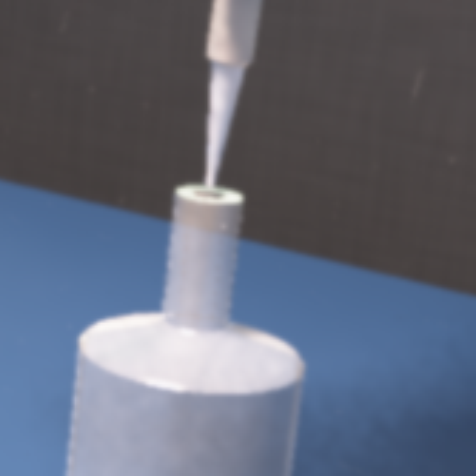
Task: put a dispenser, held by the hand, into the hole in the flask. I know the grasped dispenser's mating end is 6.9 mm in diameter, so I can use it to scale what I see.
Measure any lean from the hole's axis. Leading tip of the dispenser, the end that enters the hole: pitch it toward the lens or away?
Toward the lens

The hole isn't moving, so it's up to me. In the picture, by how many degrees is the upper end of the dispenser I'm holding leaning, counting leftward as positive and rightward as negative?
-2°

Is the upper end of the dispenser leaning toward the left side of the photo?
No
